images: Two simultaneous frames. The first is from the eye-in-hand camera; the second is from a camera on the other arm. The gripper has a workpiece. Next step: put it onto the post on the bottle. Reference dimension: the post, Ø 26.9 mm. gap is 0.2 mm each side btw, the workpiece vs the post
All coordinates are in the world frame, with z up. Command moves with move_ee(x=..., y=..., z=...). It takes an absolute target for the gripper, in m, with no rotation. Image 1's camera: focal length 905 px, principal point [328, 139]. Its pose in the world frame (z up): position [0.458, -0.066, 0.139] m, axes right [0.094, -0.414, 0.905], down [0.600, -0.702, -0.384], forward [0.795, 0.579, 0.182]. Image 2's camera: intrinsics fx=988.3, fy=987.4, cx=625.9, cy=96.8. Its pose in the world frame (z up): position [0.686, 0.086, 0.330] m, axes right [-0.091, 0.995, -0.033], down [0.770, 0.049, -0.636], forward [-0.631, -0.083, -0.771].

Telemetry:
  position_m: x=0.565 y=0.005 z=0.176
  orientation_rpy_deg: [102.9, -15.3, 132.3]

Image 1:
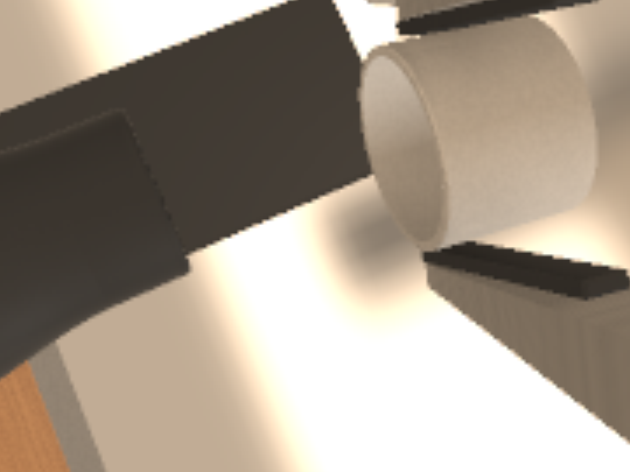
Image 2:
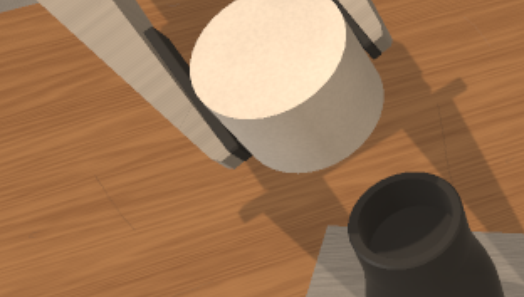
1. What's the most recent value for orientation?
[102.9, -15.3, 132.3]

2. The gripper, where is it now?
x=0.565 y=0.005 z=0.176

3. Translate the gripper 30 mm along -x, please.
move_ee(x=0.535, y=0.005, z=0.176)
